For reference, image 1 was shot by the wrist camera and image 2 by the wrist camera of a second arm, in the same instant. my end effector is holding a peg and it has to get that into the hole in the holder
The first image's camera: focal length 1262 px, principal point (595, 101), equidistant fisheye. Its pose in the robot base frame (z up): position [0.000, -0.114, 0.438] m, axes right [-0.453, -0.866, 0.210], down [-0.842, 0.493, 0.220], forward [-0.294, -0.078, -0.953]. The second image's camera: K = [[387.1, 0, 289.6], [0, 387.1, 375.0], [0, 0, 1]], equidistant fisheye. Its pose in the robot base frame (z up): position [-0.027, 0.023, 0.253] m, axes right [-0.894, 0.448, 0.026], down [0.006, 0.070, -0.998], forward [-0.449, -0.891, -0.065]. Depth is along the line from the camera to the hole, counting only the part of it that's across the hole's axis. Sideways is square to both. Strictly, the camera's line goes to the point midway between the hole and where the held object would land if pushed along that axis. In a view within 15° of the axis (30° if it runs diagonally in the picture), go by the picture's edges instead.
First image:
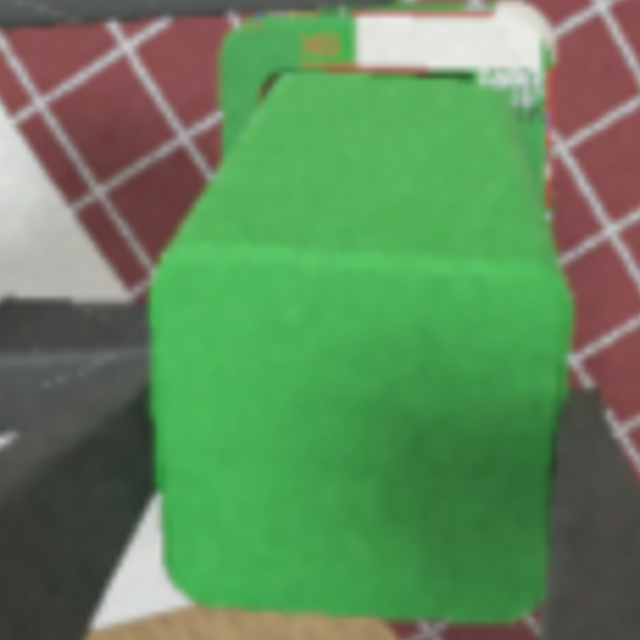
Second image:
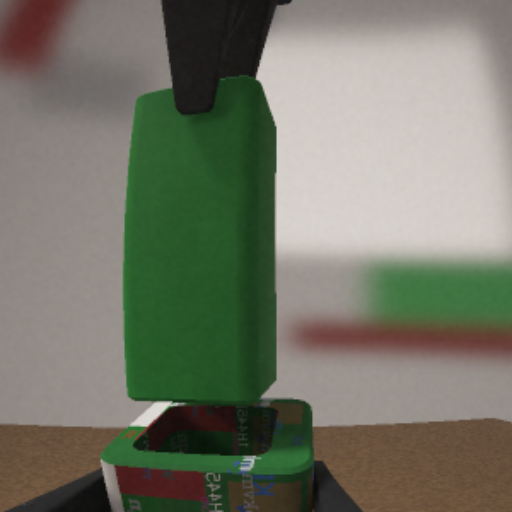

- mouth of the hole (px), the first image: (374, 183)
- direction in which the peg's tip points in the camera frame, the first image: [-0.13, -0.20, 0.97]
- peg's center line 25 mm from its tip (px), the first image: (380, 240)
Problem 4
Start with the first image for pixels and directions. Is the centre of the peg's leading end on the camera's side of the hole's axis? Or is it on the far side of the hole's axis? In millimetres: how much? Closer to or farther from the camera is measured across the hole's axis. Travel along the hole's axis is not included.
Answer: 2.8 mm to the camera's side
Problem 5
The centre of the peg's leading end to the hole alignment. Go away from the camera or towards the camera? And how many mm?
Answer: 2.8 mm away
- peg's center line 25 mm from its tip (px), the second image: (205, 308)
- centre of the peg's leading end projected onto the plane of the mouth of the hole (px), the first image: (394, 176)
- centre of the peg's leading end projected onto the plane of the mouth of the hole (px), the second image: (209, 422)
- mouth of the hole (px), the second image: (211, 426)
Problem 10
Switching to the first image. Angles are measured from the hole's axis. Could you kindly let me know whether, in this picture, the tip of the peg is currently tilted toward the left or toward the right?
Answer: The tip is tilted toward the left.
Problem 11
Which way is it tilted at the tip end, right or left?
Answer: left
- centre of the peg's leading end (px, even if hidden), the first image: (386, 193)
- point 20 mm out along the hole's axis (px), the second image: (207, 363)
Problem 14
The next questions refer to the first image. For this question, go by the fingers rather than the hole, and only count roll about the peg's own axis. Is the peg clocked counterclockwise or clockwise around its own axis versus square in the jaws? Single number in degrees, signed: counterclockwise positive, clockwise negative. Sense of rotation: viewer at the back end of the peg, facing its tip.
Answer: -4
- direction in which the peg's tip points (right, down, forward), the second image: [0.00, 0.99, 0.15]
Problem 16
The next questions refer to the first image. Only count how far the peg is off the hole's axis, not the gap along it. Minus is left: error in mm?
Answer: 2.5 mm
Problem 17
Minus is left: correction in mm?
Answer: -2.5 mm
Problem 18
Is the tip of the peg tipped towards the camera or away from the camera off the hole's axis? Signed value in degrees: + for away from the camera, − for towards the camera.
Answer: 3
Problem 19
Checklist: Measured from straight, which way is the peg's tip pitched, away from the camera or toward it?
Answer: The tip is pitched 3° away from the camera.
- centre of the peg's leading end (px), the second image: (207, 390)
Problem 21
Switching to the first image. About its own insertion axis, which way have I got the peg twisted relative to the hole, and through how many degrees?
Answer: Clockwise, through 4 degrees.
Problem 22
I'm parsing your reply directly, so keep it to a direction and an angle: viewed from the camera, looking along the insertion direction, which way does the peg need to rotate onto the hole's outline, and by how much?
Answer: counterclockwise 4°
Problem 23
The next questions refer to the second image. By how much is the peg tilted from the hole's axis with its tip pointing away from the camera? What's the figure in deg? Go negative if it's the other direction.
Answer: -6
